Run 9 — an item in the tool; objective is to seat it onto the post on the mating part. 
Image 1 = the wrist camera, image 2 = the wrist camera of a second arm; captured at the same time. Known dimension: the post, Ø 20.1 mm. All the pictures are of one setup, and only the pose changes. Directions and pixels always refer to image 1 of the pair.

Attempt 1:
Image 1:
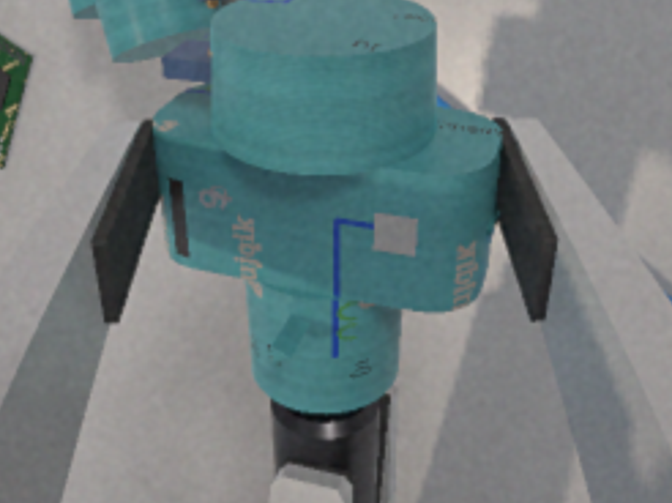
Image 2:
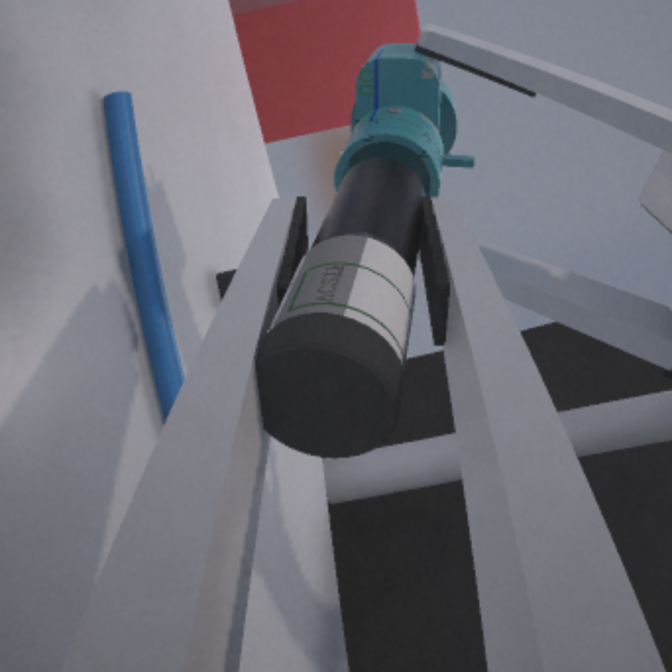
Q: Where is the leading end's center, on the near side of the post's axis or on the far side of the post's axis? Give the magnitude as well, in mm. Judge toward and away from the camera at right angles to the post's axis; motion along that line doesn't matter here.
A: 0.0 mm
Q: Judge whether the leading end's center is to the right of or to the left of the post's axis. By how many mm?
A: 0.0 mm
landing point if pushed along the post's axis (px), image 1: (325, 392)

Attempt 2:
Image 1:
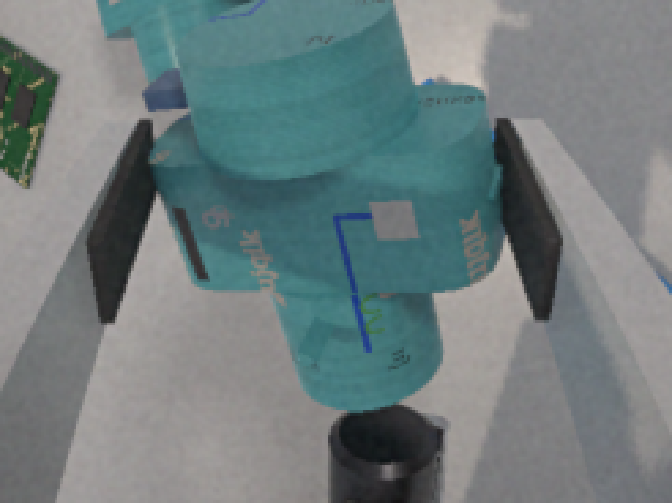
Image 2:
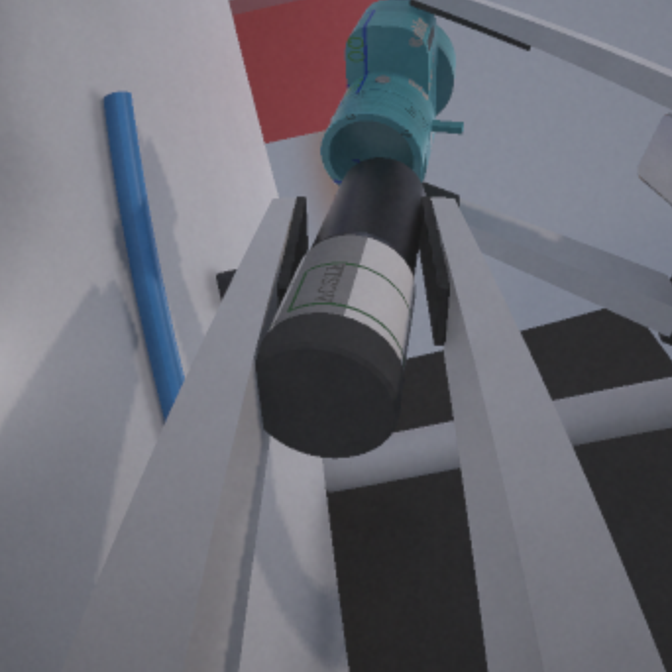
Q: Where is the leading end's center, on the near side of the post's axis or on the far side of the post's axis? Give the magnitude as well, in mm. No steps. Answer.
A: far side, 5.4 mm
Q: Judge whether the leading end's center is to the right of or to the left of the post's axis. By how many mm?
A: left, 3.0 mm
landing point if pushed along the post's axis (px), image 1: (368, 410)
